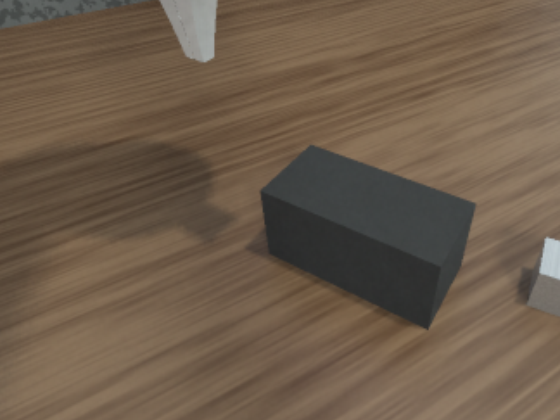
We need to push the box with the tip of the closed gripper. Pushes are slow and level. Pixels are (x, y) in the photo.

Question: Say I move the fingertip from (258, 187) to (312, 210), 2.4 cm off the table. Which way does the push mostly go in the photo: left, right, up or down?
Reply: right

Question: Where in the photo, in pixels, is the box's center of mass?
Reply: (365, 230)

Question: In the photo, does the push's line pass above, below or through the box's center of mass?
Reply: Through it

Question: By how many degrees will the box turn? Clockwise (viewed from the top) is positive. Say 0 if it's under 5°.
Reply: 0
